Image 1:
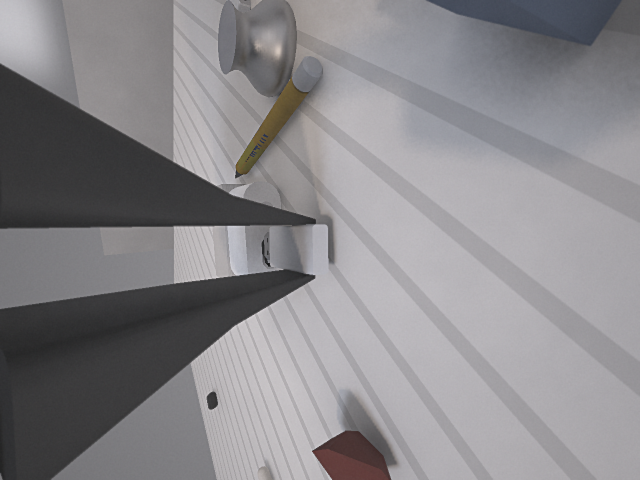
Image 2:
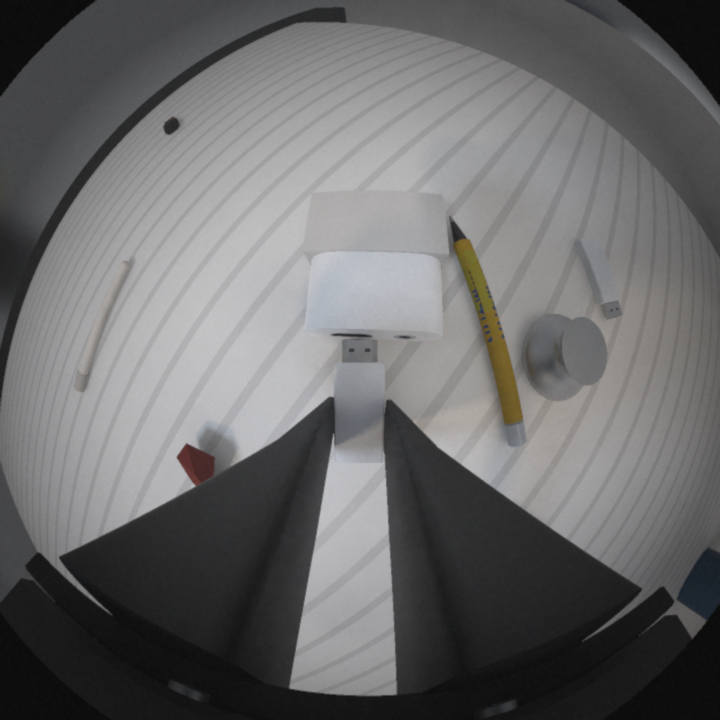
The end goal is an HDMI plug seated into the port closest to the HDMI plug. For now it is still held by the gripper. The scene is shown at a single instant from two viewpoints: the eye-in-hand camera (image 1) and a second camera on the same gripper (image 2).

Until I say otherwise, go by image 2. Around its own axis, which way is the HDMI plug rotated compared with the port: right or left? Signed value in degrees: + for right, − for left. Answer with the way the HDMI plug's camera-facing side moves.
4

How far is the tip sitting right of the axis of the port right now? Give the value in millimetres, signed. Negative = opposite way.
3.6

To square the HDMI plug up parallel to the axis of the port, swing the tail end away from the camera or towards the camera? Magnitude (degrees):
Towards, 2°

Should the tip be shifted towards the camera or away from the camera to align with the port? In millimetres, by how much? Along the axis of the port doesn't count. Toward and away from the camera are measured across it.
Away, 1.4 mm

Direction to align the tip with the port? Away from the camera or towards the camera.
Away

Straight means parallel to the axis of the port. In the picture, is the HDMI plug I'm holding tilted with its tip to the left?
Yes

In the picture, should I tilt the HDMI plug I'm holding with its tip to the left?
No
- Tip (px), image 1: (268, 245)
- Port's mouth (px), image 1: (269, 252)
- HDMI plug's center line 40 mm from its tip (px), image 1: (309, 248)
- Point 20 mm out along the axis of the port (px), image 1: (285, 256)
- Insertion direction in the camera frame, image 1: [-0.52, -0.06, 0.85]
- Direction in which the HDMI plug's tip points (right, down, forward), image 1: [-0.55, -0.01, 0.83]
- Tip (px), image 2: (359, 340)
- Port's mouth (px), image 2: (351, 335)
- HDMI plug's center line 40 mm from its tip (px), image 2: (359, 441)
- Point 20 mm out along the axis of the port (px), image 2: (348, 385)
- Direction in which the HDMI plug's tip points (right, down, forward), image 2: [0.01, -1.00, 0.09]
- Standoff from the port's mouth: 2.1 mm
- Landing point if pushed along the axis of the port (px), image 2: (360, 334)
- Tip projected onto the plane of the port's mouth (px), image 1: (266, 245)

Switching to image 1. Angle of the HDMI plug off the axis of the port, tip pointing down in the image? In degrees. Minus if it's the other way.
3

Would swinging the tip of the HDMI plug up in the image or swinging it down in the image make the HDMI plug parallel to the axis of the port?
Up

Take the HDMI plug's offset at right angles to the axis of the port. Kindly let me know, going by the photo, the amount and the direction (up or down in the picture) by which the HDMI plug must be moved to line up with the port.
Down, 3.2 mm

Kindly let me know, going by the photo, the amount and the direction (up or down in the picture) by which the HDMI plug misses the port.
Up, 3.2 mm
